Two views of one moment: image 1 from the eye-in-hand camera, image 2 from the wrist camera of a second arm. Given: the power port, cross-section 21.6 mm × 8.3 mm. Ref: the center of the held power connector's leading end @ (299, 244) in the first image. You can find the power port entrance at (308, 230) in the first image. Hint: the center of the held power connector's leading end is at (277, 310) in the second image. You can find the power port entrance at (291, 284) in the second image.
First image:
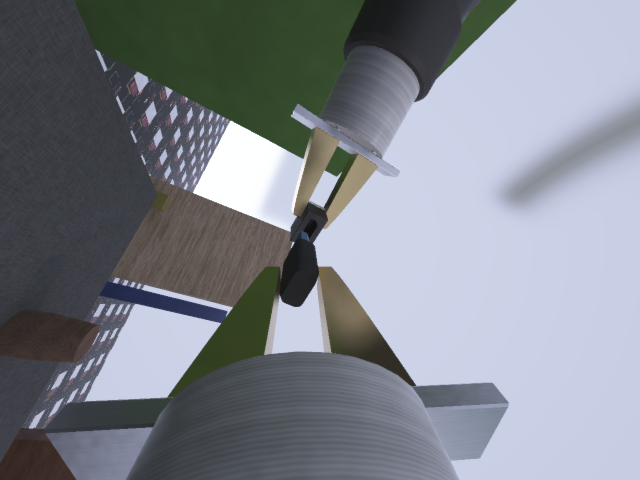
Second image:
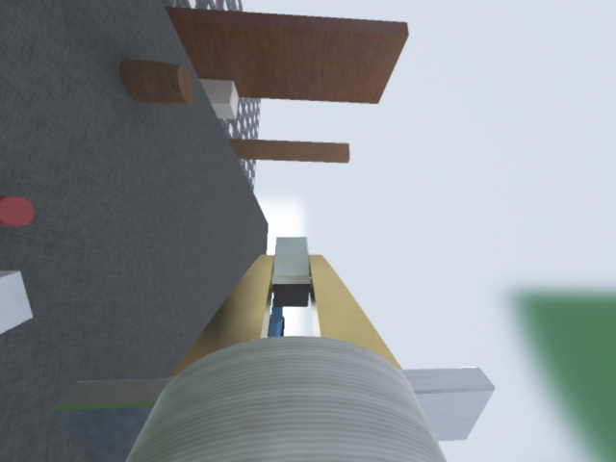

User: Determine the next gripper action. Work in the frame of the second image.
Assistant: Tilt the held power connector's rear end 6° right and 7° away from the camera, pivoting on its tip. Shift the held power connector 0.9 cm right and 0.1 cm towards the camera. Then slide it straight in.
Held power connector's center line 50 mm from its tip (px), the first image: (298, 283)
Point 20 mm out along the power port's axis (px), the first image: (310, 244)
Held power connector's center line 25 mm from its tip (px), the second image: (274, 333)
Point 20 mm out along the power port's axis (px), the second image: (291, 304)
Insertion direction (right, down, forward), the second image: [0.05, -0.80, -0.60]
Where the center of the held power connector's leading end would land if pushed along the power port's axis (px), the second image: (275, 283)
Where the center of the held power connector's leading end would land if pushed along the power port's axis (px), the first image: (298, 226)
